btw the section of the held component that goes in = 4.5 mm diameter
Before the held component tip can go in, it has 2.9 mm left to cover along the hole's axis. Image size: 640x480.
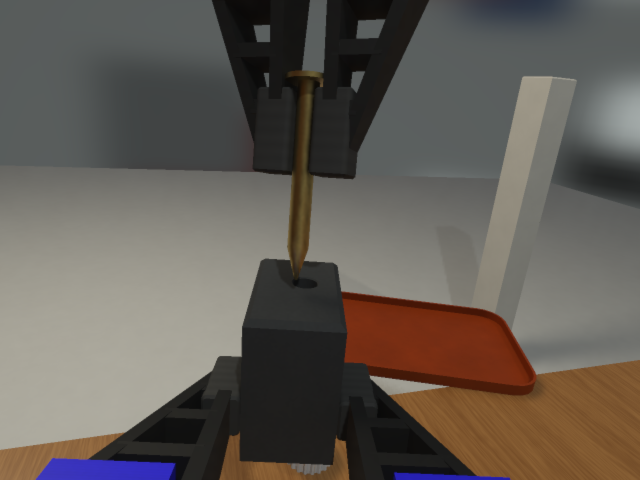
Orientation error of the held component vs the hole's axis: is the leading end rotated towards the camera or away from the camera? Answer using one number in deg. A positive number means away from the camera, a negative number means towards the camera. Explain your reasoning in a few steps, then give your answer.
If it were straight, the held component would be seen about 65° from end-on
It's seen about 78° from end-on
Its back end leans 78 - 65 = 13° away from the camera, so its leading end points towards the camera
Final answer: -13

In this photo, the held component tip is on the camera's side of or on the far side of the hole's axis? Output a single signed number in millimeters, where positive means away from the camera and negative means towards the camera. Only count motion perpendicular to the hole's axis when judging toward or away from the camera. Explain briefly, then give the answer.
Leading end at (295, 279), hole at (305, 282)
Gap along the axis ≈ 2.9 mm
Pushed straight in, it lands at (294, 291)
Its miss has a component of 9.8 px towards the camera
Scale that way ≈ 1.97 px/mm
Offset = 9.8 / 1.97 = 5.0 mm
Final answer: -5.0
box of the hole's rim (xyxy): [293, 277, 317, 287]
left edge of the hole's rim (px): (293, 281)
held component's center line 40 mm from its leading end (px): (309, 85)
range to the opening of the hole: 10.0 cm
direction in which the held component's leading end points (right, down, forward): [-0.07, 0.99, 0.11]
